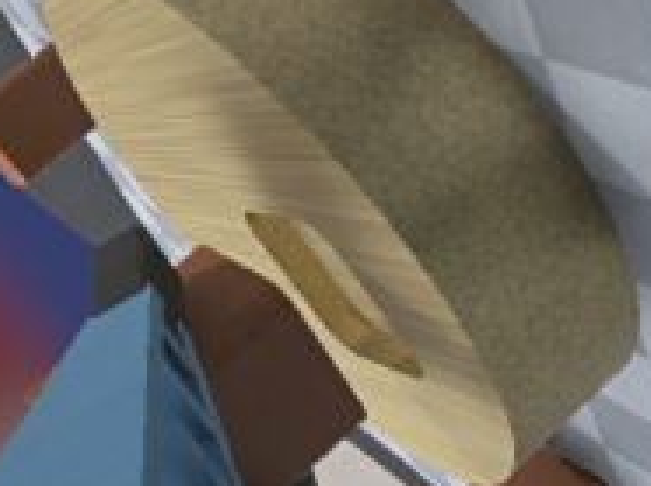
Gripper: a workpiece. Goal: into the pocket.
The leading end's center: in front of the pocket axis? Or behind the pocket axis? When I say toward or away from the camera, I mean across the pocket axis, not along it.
in front
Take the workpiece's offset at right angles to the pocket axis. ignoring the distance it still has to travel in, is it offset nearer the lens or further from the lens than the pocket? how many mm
nearer the lens, 9.6 mm
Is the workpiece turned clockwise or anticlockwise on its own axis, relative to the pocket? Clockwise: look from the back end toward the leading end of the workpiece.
clockwise
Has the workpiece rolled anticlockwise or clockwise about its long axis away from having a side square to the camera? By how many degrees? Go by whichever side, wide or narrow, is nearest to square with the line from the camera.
clockwise, 33 degrees
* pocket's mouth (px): [329, 292]
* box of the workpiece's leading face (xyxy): [197, 239, 374, 420]
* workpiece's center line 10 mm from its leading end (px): [224, 377]
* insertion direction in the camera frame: [0.76, -0.63, 0.14]
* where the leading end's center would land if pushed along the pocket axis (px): [339, 276]
